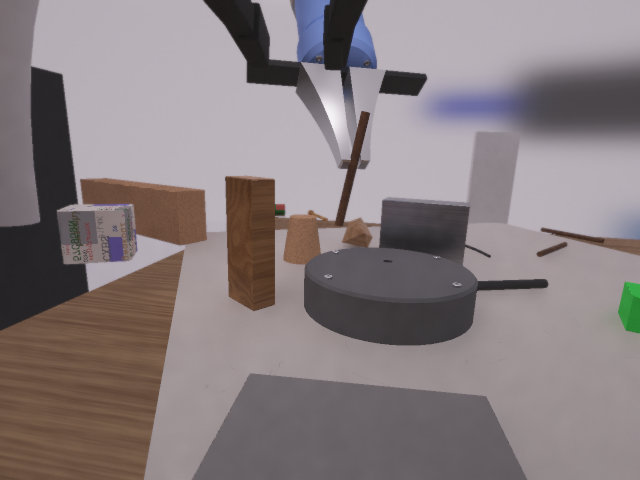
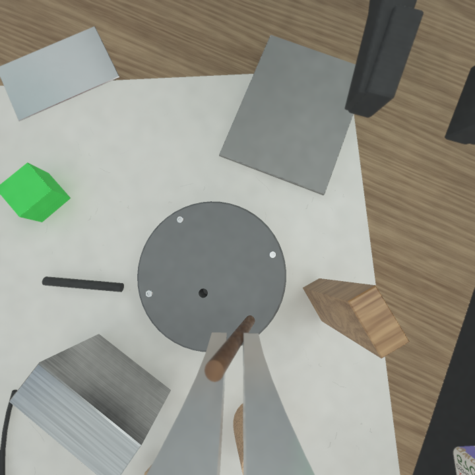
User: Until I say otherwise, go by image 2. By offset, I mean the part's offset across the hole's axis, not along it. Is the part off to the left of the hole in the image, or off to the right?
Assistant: It's off to the right.

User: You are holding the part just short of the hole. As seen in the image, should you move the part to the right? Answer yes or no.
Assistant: No

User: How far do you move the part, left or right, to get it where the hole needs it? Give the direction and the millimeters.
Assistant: 30.7 mm left

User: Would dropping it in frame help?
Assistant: No

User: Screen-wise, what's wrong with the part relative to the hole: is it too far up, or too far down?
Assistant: It's too far down on the screen.

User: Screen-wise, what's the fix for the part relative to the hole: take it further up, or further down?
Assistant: Take it further up on the screen.

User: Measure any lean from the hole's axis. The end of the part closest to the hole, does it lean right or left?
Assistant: It leans right.

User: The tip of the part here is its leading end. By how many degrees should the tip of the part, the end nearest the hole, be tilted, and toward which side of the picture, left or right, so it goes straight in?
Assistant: 11° to the left

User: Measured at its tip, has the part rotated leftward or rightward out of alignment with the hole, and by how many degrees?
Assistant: Rightward, 11°
